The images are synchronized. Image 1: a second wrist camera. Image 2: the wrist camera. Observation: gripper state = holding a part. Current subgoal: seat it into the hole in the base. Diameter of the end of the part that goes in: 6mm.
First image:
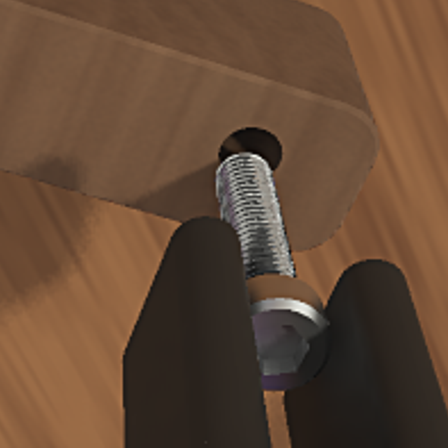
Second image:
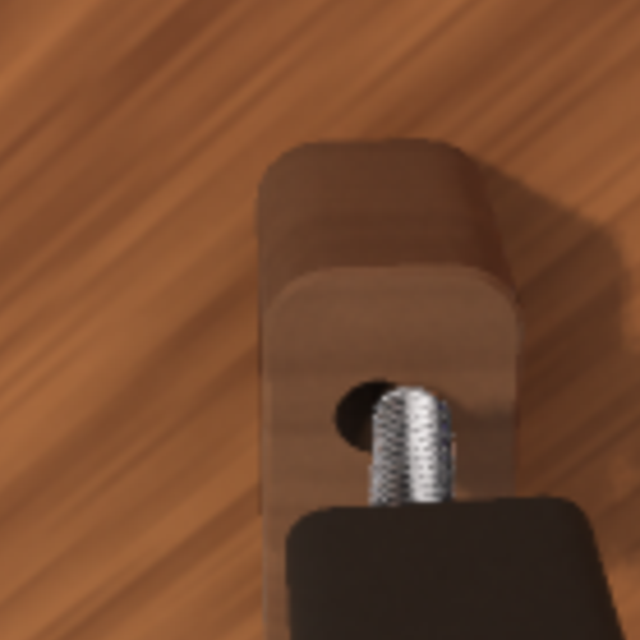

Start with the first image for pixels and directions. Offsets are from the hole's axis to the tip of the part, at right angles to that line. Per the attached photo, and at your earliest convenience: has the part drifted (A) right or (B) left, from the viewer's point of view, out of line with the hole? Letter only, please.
B
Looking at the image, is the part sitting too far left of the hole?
Yes
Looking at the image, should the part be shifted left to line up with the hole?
No
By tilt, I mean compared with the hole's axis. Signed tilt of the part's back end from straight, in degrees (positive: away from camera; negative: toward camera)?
-5.6°
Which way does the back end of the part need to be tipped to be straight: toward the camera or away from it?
The back end needs to be tipped away from the camera.
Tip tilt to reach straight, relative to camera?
5.6° toward the camera.
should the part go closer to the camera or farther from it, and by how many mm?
closer to the camera, 2.3 mm
